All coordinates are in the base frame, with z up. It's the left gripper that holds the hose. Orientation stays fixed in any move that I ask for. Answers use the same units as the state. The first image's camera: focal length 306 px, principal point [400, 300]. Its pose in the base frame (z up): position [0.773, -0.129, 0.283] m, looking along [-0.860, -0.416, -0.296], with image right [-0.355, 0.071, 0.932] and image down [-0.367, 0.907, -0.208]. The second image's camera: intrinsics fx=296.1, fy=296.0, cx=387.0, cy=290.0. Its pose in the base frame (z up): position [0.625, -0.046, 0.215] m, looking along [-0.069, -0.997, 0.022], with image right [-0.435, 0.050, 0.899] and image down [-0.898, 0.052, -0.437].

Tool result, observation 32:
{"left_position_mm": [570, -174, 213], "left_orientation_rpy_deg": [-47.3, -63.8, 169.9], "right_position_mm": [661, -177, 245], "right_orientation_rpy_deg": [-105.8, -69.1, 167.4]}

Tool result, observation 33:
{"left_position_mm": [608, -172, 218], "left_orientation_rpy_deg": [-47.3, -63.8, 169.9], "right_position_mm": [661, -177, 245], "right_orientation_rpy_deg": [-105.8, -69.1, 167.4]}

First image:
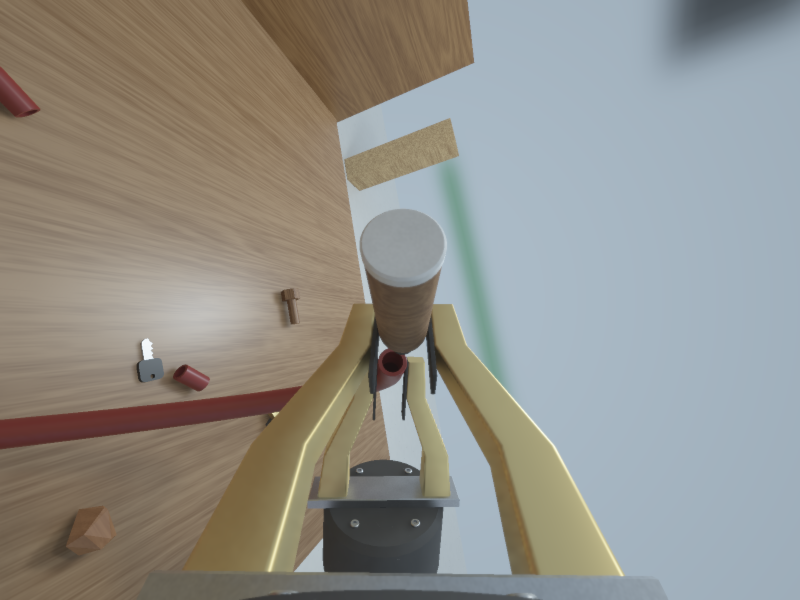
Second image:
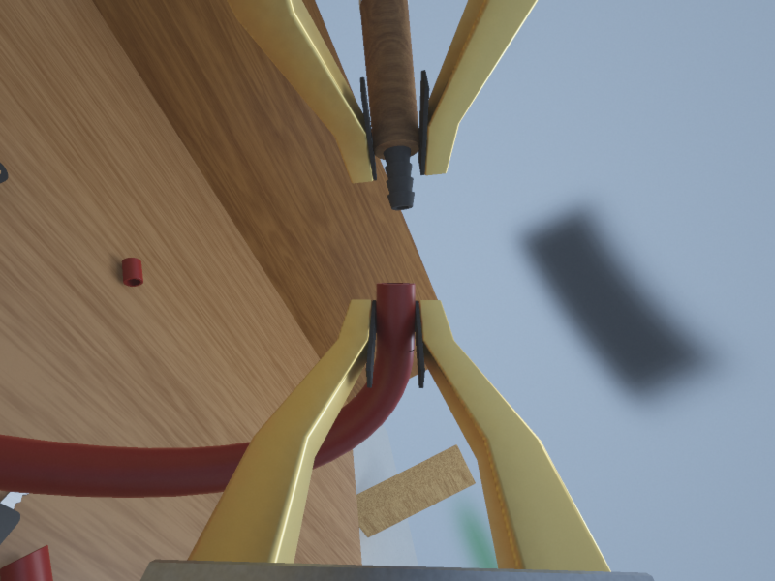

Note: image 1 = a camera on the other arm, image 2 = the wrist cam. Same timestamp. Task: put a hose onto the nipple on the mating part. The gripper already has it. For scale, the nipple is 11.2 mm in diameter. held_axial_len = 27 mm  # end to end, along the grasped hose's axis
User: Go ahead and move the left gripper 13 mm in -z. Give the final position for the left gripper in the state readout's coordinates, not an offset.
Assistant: [608, -172, 205]
